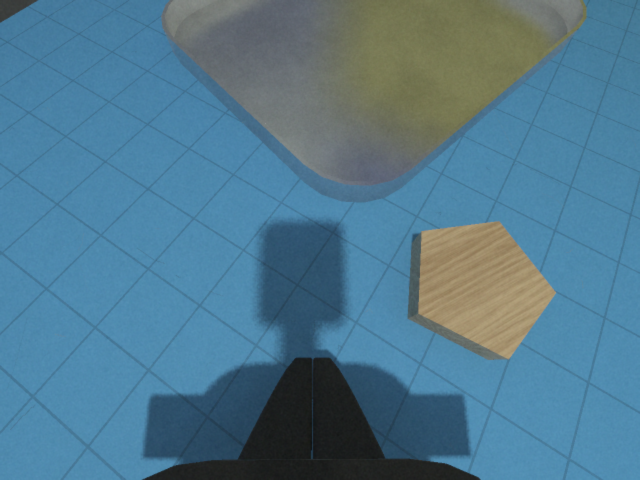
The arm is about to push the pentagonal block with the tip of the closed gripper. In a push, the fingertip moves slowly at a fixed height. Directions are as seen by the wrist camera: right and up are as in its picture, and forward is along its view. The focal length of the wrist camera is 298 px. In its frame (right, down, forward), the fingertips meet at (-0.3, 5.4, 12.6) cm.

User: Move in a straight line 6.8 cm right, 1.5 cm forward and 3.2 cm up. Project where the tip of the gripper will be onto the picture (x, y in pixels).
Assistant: (458, 288)

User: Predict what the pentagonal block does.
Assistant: It slides along with almost no turn.
